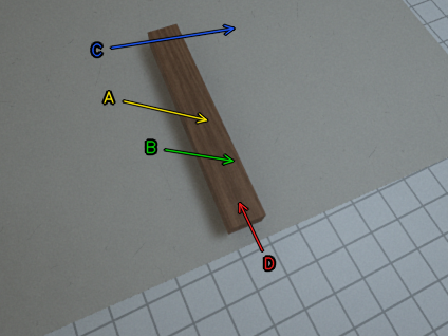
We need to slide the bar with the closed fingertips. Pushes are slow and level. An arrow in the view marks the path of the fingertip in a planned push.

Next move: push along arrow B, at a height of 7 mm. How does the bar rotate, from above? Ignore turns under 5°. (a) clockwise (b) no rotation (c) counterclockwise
c
